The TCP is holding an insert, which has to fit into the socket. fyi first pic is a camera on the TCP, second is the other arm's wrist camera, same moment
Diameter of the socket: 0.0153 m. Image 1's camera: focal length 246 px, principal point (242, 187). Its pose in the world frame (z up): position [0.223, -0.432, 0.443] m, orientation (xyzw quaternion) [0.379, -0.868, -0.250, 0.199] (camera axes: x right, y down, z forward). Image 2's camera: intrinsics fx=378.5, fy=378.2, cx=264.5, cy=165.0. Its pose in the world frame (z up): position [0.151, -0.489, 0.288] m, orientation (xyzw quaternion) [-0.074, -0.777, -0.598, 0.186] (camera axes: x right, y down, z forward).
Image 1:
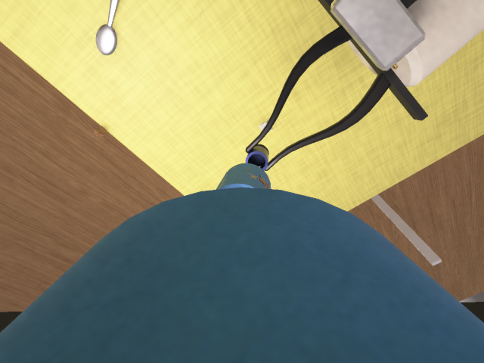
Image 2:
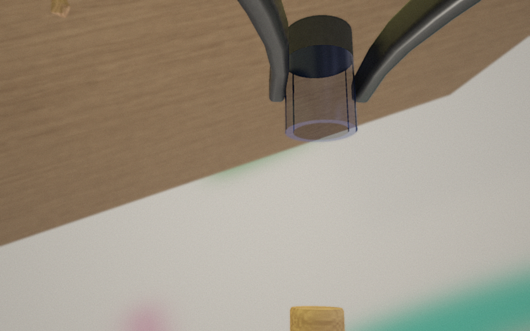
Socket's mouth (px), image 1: (256, 162)
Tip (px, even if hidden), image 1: (248, 178)
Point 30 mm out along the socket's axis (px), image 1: (253, 173)
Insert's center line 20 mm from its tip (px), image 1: (246, 187)
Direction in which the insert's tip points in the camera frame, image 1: [0.10, -0.32, 0.94]
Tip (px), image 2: (316, 307)
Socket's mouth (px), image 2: (320, 131)
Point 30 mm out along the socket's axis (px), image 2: (324, 242)
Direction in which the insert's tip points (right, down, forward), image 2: [0.01, -0.96, 0.29]
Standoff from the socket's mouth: 0.0458 m
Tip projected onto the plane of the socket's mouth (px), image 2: (311, 132)
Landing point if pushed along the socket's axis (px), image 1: (254, 160)

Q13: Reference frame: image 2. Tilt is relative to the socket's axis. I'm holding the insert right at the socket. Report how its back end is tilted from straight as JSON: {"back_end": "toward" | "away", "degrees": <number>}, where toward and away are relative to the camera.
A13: {"back_end": "toward", "degrees": 4}

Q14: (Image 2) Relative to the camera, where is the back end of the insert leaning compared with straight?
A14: Toward the camera

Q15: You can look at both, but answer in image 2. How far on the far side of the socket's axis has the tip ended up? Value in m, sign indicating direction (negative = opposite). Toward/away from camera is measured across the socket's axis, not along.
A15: 0.0000

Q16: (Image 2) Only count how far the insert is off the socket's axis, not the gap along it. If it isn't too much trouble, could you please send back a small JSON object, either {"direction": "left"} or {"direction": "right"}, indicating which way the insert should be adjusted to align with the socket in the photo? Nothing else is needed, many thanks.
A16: {"direction": "right"}

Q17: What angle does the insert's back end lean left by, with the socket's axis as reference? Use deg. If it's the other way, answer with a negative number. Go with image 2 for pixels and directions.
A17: 0
